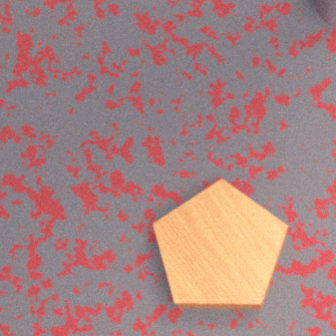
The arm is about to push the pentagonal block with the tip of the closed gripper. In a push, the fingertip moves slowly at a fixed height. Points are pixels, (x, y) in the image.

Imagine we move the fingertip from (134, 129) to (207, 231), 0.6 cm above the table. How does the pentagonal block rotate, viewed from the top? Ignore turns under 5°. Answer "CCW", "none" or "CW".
none
